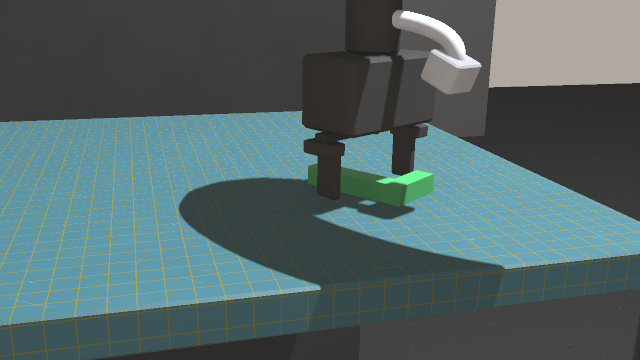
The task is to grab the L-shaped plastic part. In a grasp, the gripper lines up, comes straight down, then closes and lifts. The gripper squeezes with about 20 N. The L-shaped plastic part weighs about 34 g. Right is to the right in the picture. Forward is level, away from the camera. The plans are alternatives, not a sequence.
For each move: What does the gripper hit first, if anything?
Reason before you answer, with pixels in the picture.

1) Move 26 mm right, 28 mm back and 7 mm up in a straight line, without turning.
Path of the gripper's tip: (367, 185) to (402, 187)
Height above the table: 8 mm to 16 mm
After 6 mm, a finger hits the L-shaped plastic part at (416, 176).
Answer: The L-shaped plastic part

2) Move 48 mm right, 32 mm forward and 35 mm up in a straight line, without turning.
Path of the gripper's tip: (367, 185) to (421, 137)
Height above the table: 8 mm to 43 mm
Nothing is in the way.
Answer: Nothing

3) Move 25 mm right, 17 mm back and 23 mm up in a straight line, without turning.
Path of the gripper's tip: (367, 185) to (401, 165)
Height above the table: 8 mm to 31 mm
After 7 mm, a finger hits the L-shaped plastic part at (416, 172).
Answer: The L-shaped plastic part

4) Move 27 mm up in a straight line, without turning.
Path of the gripper's tip: (367, 185) to (368, 155)
Height above the table: 8 mm to 35 mm
Nothing is in the way.
Answer: Nothing

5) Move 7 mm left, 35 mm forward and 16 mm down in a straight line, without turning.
Path of the gripper's tip: (367, 185) to (355, 191)
Height above the table: 8 mm to -8 mm
After 21 mm, a finger hits the table at (316, 196).
Answer: The table
